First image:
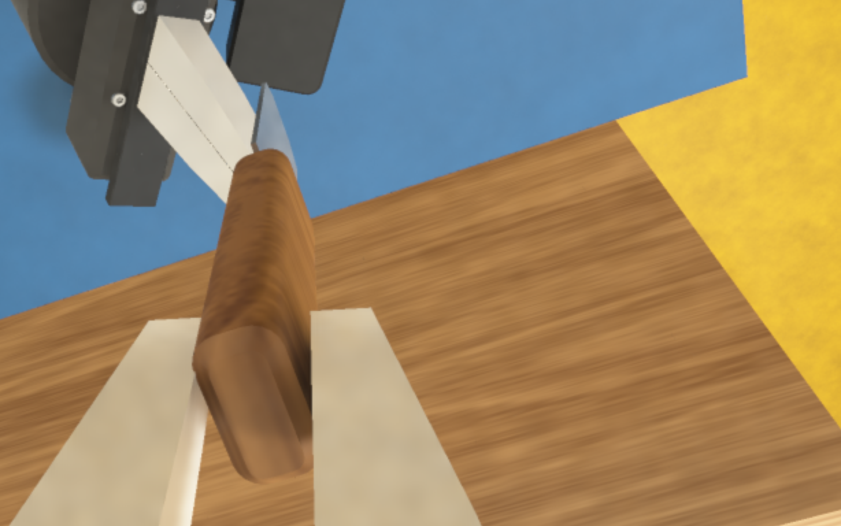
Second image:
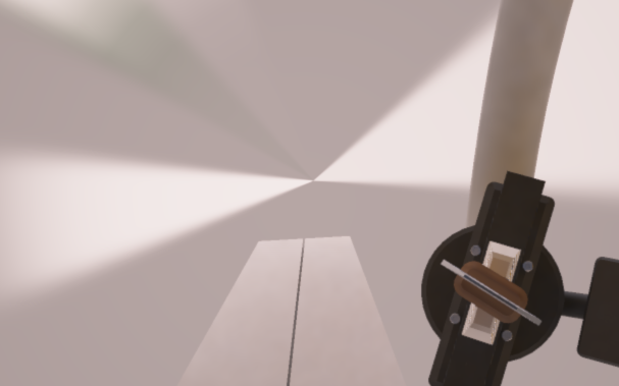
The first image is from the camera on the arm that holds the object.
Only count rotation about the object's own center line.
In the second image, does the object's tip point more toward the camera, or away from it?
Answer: toward

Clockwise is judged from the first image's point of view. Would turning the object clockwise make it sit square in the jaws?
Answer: yes

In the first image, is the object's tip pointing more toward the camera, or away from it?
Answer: away

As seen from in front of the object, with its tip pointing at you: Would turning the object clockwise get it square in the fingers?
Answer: no
